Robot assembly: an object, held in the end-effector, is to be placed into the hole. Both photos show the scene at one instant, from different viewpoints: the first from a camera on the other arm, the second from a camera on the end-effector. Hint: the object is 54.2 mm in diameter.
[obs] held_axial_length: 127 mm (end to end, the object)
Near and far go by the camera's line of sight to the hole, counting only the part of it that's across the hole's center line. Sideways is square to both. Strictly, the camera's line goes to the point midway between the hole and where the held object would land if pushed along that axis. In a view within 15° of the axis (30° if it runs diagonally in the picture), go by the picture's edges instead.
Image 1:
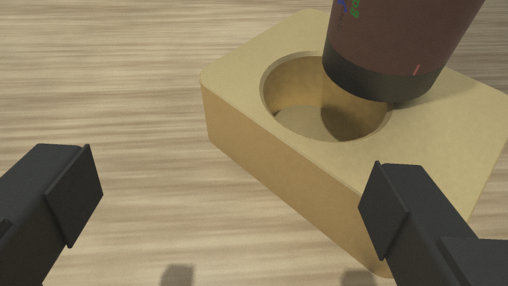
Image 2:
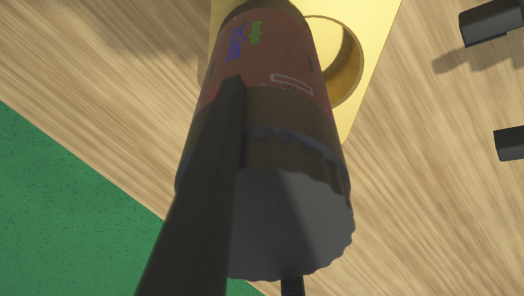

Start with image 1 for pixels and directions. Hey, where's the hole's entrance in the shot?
[325, 90]
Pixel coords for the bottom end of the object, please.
[375, 66]
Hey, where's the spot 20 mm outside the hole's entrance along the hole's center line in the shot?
[335, 55]
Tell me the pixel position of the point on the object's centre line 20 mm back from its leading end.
[389, 30]
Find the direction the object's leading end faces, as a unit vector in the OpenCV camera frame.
[0.02, 0.60, 0.80]
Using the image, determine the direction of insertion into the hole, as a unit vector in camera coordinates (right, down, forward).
[-0.03, 0.61, 0.79]
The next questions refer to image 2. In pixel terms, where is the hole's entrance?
[309, 69]
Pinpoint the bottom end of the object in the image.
[264, 47]
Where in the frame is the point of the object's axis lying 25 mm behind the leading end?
[264, 67]
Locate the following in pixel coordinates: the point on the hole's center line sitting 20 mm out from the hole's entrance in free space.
[311, 85]
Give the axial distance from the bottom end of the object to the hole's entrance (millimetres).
3.4
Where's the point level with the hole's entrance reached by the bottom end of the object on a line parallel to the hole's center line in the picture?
[265, 45]
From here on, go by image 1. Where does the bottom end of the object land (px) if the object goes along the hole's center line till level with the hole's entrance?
[373, 72]
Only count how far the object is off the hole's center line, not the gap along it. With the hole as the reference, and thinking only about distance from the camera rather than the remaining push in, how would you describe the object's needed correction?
Closer to the camera
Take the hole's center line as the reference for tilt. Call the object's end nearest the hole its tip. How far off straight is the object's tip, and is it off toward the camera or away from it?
2°, away from the camera
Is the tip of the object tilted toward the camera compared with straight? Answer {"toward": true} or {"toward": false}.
{"toward": false}
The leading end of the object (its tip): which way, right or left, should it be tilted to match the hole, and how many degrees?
Left, 2°
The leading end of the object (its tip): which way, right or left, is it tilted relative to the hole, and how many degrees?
Right, 2°
